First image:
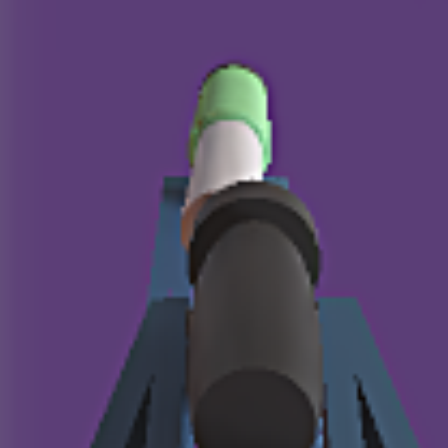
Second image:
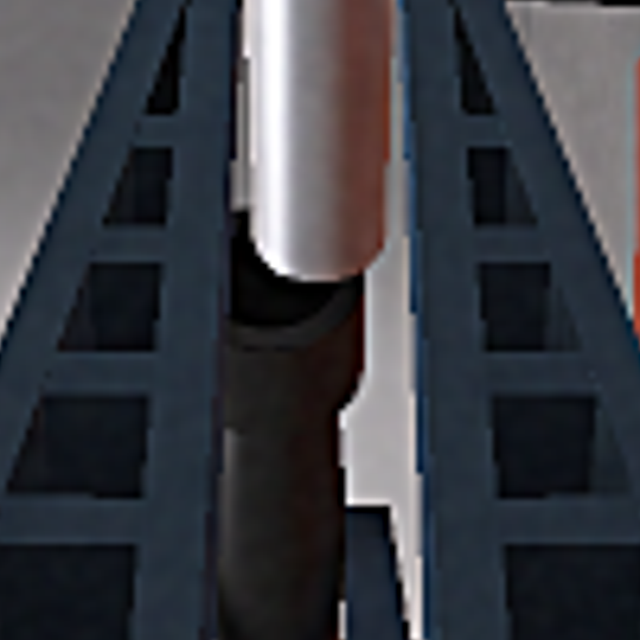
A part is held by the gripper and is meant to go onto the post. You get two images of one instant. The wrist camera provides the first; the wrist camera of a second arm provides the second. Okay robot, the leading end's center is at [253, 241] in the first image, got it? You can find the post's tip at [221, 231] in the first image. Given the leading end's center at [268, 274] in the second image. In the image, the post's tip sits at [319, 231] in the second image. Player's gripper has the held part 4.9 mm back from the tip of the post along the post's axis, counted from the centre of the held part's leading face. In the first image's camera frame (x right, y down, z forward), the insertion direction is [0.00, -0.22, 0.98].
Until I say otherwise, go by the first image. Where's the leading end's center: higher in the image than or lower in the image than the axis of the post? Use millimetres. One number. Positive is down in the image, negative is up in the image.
0.2
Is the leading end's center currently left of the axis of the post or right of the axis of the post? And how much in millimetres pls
3.9 mm right
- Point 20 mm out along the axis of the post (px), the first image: [217, 269]
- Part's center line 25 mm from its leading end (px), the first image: [253, 293]
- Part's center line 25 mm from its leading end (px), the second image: [273, 461]
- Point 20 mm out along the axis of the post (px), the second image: [319, 390]
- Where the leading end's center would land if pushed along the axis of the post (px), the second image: [267, 233]
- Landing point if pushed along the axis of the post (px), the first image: [253, 232]
